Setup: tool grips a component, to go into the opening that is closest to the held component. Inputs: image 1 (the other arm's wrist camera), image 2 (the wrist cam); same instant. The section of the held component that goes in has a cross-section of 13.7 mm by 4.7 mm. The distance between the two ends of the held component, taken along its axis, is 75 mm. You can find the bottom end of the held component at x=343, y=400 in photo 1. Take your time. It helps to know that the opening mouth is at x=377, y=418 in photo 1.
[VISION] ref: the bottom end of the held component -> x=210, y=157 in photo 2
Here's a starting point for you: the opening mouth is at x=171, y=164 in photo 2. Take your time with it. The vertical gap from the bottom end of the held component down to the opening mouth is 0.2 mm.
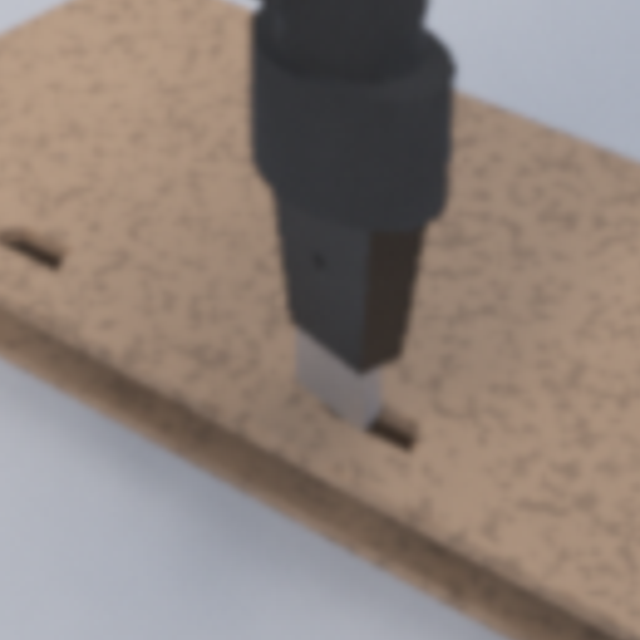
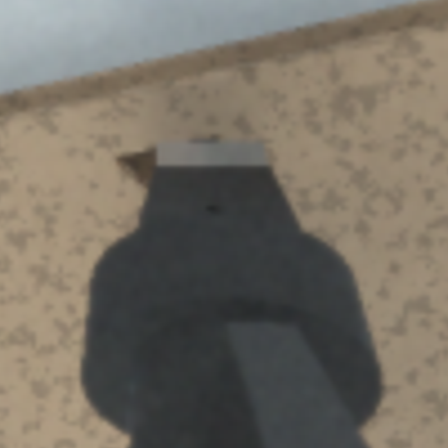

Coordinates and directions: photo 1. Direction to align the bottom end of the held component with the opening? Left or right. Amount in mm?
4.1 mm right

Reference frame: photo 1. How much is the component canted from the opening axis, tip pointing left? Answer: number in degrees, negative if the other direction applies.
0
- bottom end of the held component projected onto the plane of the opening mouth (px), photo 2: x=210, y=156
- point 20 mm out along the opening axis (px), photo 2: x=171, y=238

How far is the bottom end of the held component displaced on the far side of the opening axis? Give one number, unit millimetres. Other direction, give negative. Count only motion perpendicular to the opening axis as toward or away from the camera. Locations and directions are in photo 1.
3.3

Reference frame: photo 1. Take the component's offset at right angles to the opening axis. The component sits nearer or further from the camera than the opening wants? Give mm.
Further, 3.3 mm.
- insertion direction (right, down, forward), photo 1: [0.01, 0.75, 0.66]
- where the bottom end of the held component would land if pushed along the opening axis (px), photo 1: x=343, y=402
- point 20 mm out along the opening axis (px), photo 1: x=380, y=282
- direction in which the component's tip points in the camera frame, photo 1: [0.00, 0.75, 0.66]

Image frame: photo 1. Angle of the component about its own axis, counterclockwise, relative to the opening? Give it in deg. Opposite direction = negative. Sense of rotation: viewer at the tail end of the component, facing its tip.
-13

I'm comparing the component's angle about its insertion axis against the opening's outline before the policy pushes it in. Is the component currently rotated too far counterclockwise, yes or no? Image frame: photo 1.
No.
